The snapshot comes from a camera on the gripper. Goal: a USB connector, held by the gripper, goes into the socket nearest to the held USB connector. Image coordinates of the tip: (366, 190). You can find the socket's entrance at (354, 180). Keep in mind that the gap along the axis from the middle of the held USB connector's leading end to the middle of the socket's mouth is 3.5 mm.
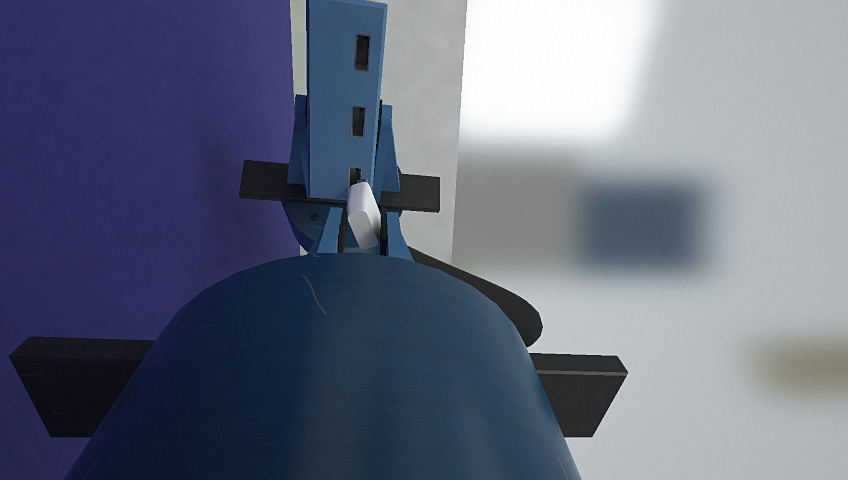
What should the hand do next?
Turn the USB connector 23 deg clockwise, as seen from its tail end. Move the USB connector 5.3 mm left and 3.1 mm towards the camera. Then push it straight in.

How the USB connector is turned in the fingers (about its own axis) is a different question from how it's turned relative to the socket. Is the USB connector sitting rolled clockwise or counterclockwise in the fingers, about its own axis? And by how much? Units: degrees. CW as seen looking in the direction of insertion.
23 deg counterclockwise
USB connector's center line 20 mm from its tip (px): (364, 210)
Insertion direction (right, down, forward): [-0.11, -0.53, 0.84]
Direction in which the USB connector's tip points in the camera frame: [-0.09, -0.51, 0.86]
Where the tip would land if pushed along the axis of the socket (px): (366, 187)
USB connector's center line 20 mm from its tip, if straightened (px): (365, 211)
